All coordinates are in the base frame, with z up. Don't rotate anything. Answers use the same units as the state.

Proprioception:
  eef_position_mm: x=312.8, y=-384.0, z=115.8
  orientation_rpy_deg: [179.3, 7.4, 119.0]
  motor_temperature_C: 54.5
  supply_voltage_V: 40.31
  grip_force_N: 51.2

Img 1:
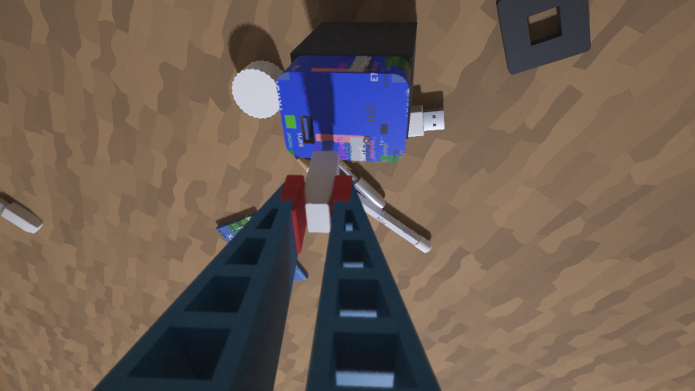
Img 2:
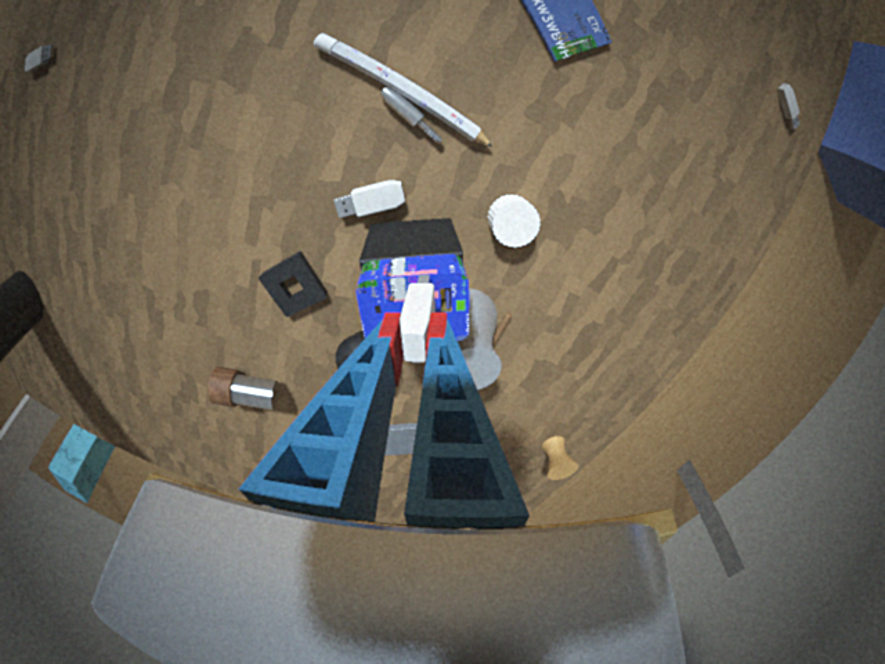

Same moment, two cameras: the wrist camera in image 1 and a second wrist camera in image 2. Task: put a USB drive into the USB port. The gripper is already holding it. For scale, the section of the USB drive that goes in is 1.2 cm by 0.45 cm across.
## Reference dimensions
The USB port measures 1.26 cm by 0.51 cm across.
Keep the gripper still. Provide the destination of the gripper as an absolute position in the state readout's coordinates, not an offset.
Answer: x=312.8, y=-384.0, z=115.8
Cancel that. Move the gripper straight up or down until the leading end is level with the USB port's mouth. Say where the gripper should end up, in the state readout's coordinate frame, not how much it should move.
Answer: x=312.8, y=-384.0, z=113.4
